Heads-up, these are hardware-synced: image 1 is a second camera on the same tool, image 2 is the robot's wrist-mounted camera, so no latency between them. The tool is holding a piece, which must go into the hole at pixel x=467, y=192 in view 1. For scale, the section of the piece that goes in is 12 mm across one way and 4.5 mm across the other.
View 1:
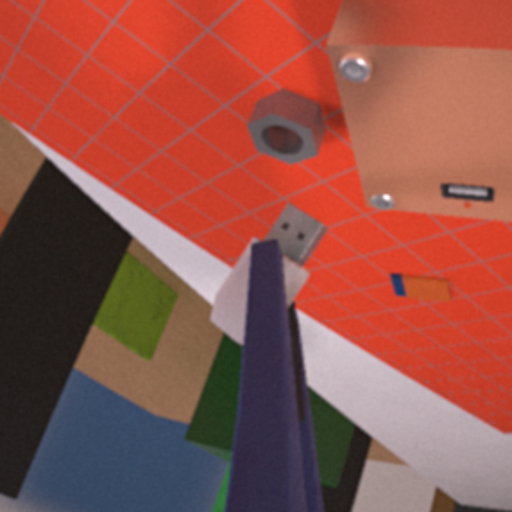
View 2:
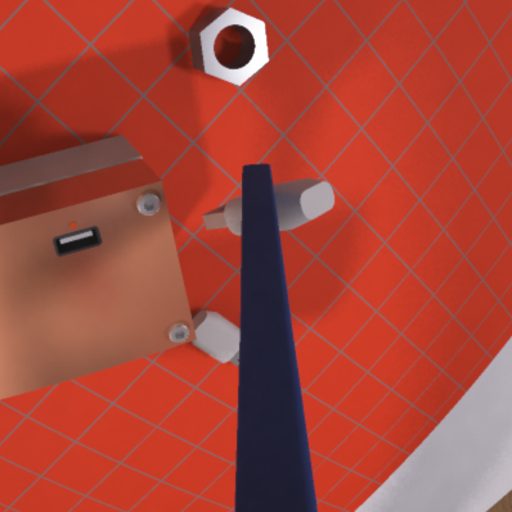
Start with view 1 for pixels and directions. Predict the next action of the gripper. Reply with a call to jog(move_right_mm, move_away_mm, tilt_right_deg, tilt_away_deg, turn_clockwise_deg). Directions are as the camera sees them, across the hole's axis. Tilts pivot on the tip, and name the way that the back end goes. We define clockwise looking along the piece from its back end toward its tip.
jog(38.6, -9.9, 19, -25, -1)
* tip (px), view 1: (308, 215)
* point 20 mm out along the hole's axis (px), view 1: (457, 261)
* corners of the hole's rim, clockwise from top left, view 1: (443, 184), (491, 188), (491, 200), (444, 196)
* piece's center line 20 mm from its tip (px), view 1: (265, 279)
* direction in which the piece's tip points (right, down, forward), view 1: [0.55, -0.83, 0.03]
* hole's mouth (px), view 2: (77, 241)
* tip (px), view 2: (219, 215)
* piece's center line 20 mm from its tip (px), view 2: (268, 208)
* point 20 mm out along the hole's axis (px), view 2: (88, 271)
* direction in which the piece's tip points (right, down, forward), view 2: [-0.67, 0.21, 0.72]
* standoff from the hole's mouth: 11.4 mm
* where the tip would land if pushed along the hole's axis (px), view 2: (205, 202)
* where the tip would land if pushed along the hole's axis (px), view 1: (319, 180)
